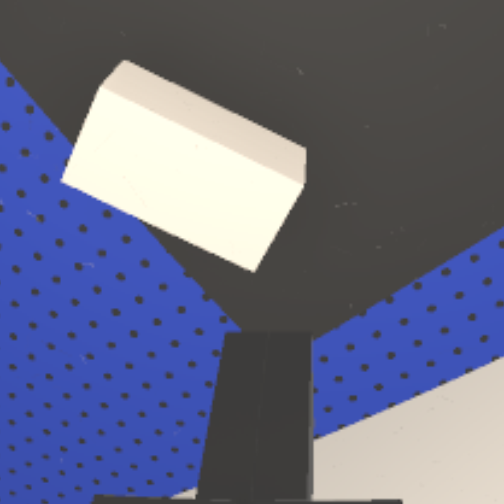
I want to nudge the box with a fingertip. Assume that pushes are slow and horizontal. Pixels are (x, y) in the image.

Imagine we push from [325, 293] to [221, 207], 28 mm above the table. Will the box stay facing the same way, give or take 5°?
Yes.

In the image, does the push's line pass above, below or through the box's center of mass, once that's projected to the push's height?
Through it

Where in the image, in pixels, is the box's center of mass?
[187, 164]

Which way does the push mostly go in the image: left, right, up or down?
left
